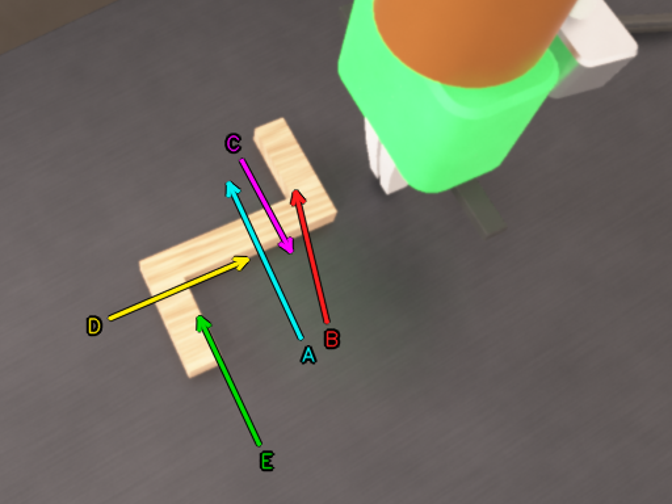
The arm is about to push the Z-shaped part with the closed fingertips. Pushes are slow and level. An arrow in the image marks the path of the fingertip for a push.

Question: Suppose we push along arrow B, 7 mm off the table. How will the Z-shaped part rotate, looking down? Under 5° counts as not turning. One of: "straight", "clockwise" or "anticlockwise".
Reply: anticlockwise
